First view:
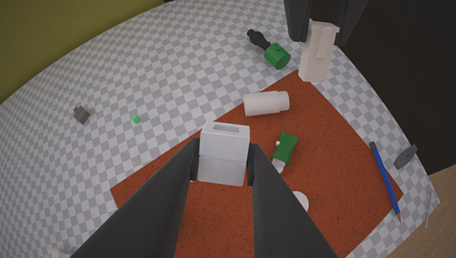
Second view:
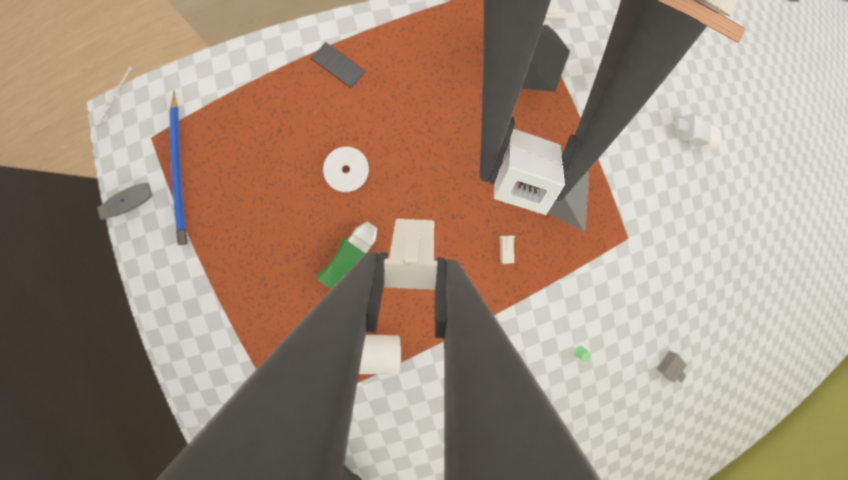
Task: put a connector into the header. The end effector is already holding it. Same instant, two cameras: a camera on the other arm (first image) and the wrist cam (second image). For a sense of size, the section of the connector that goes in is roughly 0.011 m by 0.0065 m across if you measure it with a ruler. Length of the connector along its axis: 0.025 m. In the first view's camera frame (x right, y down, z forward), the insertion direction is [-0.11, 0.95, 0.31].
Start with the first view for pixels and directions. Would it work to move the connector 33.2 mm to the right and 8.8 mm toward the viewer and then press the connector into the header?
No. That move goes the wrong way. Swing the connector's tail end 22° away from the viewer, pivoting on its tip. Twist it 13° clockwise, as seen from its tail end. Move the connector 33.2 mm to the left and 8.8 mm toward the viewer. Then push it straight in.
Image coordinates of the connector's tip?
(311, 78)
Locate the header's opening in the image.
(226, 128)
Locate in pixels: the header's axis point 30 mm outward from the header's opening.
(234, 58)
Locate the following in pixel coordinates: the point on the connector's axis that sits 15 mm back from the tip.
(318, 46)
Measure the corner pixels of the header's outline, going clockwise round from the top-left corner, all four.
(214, 124), (240, 127), (239, 132), (212, 129)
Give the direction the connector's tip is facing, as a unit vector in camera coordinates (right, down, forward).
[-0.02, 0.78, 0.63]
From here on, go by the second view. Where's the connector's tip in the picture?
(414, 229)
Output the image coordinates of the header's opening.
(528, 192)
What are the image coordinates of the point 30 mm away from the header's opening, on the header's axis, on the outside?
(528, 261)
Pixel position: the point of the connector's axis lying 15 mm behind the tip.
(412, 255)
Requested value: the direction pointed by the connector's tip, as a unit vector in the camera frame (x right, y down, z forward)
[0.01, -0.47, 0.88]
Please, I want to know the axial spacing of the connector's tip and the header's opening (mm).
26.0
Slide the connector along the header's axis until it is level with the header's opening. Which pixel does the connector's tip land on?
(429, 172)
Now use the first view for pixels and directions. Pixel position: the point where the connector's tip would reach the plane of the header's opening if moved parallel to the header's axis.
(301, 134)
